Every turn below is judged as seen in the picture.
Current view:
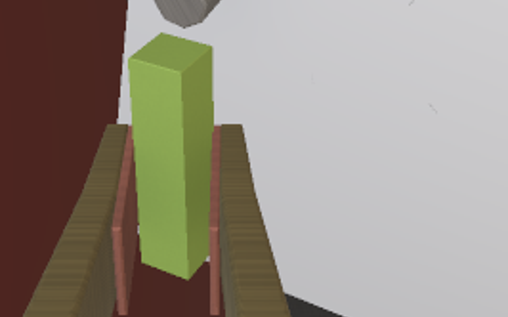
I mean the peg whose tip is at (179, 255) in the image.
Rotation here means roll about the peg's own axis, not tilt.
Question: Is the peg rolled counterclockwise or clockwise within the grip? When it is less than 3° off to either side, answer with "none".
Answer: clockwise

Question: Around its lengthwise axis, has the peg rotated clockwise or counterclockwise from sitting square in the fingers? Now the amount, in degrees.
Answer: 29° clockwise
